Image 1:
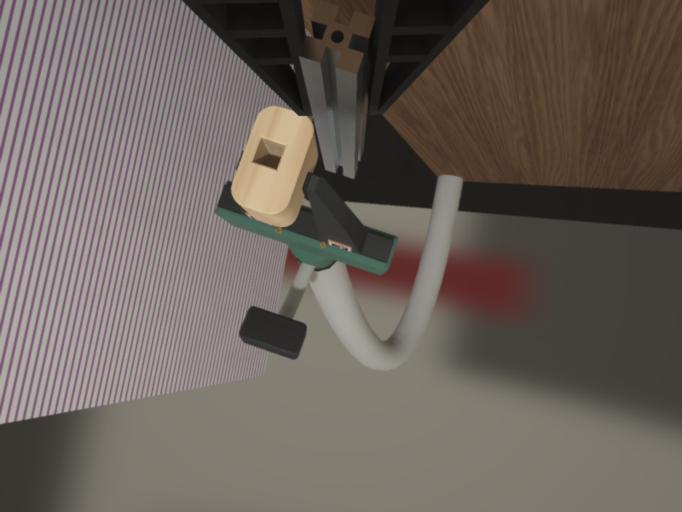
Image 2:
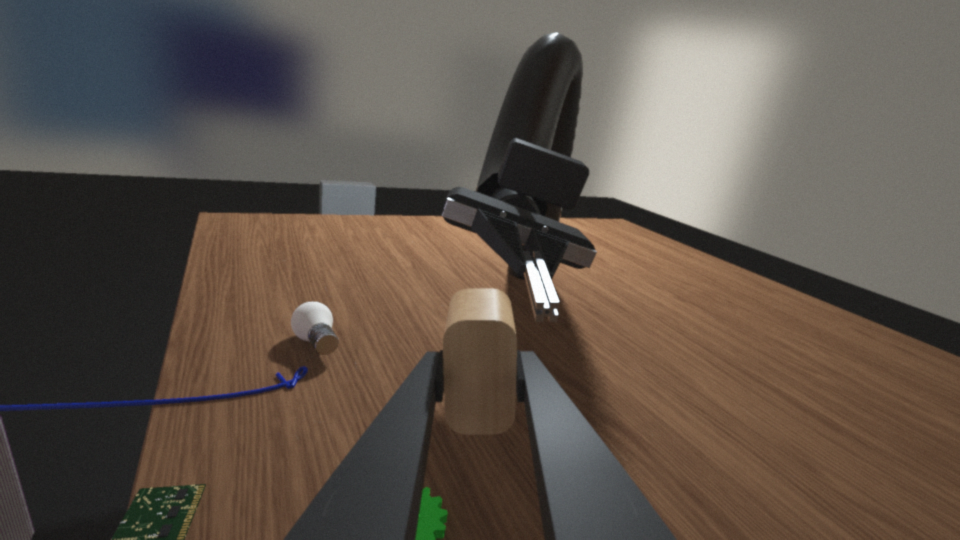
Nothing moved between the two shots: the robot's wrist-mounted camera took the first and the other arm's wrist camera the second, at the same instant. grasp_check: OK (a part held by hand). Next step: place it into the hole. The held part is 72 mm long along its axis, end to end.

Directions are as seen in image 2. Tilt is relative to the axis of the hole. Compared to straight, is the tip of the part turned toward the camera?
No
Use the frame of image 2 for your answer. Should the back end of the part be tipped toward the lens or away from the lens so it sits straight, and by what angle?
Away from the lens, 3°
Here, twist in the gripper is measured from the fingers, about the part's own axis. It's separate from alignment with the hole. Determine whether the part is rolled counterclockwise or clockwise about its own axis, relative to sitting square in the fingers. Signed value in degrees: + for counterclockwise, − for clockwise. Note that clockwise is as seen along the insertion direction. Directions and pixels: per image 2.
-19
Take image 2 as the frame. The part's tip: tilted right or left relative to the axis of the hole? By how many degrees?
Left, 1 degree
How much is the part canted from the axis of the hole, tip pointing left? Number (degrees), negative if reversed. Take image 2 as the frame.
1
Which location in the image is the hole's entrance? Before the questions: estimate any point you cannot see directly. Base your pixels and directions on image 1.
x=268, y=152
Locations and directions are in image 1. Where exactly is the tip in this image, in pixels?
x=344, y=160
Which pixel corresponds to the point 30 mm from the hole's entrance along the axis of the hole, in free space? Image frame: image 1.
x=252, y=120
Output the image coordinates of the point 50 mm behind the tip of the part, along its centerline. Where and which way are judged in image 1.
x=340, y=94
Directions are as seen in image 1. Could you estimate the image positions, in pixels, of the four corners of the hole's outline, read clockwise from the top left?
x=260, y=136, x=285, y=144, x=276, y=168, x=251, y=160
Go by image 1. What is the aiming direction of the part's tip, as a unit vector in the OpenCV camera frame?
[0.02, 0.05, 1.00]
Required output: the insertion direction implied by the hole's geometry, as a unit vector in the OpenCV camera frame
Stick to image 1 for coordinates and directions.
[0.01, 0.10, 0.99]
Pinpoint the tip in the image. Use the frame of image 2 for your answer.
x=547, y=311
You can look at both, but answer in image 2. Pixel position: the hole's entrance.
x=474, y=343
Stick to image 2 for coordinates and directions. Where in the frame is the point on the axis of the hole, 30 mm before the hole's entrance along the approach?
x=475, y=313
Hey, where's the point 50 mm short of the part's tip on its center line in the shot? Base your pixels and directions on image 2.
x=534, y=271
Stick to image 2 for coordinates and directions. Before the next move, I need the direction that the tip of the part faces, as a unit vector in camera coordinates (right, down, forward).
[0.00, 0.36, -0.93]
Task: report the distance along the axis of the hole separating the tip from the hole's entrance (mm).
27.0 mm
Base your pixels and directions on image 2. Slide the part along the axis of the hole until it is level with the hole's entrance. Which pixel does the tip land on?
x=556, y=339
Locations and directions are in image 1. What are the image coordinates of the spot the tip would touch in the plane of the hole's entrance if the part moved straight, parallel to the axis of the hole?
x=344, y=182
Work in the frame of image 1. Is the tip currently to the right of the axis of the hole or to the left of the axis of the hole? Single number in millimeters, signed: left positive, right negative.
-25.6
